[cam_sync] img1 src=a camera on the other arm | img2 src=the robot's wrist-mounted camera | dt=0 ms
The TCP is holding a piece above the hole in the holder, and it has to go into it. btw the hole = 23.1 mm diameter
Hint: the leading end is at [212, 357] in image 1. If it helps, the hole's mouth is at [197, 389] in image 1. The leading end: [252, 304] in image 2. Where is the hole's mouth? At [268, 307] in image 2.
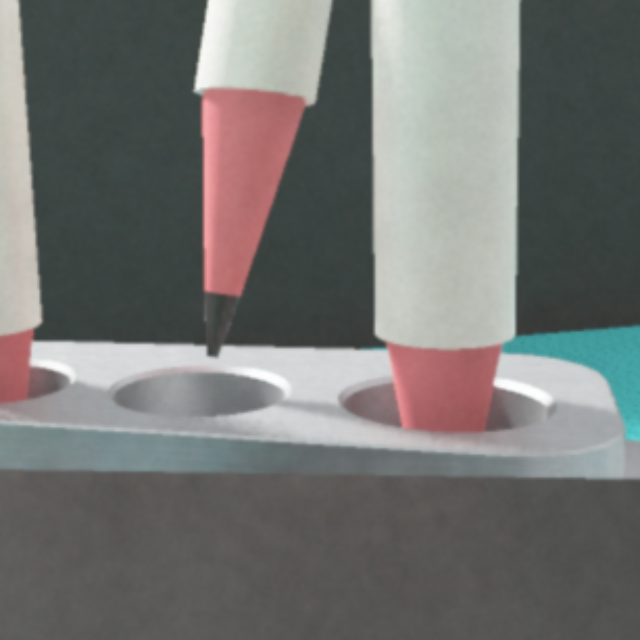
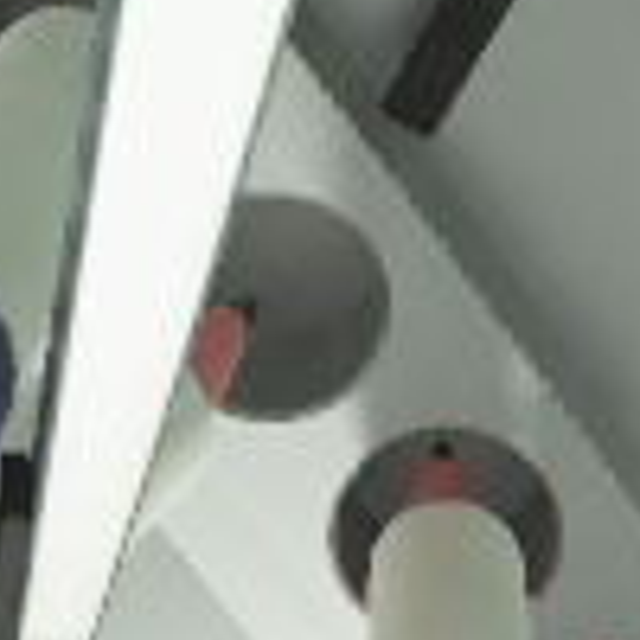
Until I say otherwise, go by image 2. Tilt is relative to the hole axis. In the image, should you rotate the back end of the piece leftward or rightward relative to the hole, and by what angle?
Rightward, 14°
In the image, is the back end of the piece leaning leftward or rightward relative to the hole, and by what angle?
Leftward, 14°
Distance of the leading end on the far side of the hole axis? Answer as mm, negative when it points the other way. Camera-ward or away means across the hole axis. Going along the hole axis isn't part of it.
-1.5
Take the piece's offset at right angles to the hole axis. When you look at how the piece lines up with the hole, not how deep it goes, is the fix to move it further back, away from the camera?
Yes
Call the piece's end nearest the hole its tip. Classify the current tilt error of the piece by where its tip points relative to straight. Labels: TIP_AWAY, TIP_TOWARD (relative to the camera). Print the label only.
TIP_TOWARD
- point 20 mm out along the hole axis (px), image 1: [191, 246]
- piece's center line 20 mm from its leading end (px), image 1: [235, 210]
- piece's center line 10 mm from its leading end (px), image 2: [219, 334]
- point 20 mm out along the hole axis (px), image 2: [257, 372]
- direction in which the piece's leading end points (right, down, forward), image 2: [0.41, -0.46, 0.79]
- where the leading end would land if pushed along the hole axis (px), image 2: [254, 290]
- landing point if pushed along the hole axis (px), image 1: [213, 390]
